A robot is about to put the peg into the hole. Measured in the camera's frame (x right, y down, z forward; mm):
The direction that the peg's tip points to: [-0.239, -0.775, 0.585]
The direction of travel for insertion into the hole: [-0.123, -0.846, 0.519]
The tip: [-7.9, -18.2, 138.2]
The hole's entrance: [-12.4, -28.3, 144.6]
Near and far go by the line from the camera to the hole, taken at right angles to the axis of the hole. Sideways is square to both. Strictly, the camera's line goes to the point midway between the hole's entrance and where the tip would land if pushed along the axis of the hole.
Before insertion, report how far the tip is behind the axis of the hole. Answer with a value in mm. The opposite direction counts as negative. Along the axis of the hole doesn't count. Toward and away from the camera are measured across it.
0

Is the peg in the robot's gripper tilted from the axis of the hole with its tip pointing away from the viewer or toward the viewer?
away

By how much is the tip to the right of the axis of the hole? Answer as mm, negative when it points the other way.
3

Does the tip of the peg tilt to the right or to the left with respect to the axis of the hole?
left
